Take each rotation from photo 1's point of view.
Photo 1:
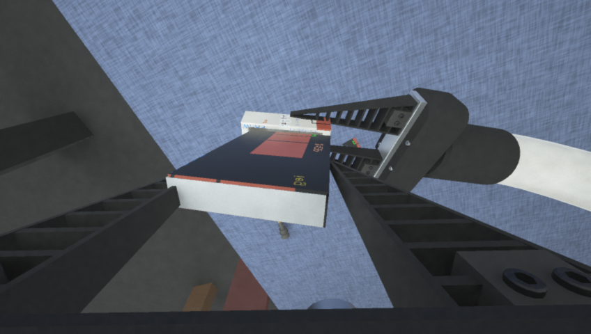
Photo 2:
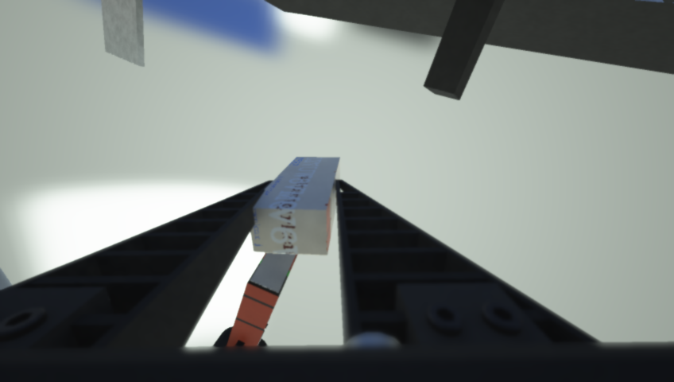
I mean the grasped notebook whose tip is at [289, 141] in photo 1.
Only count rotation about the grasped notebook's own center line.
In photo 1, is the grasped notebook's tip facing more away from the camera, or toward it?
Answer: away

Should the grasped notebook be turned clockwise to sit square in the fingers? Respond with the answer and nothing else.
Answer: no

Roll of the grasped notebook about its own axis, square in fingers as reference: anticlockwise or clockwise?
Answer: clockwise
